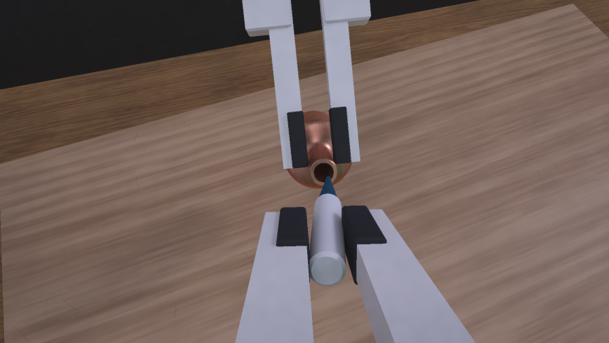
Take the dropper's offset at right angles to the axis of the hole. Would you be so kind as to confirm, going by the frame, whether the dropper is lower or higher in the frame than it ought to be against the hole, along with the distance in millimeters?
Lower, 1 mm
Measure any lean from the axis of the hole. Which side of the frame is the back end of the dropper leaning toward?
Left
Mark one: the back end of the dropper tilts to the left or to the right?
left
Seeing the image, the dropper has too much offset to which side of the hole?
The right
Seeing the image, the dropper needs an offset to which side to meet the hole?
The left
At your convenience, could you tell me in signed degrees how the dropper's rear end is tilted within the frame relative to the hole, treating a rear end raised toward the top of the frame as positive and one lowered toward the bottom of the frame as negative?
-2°
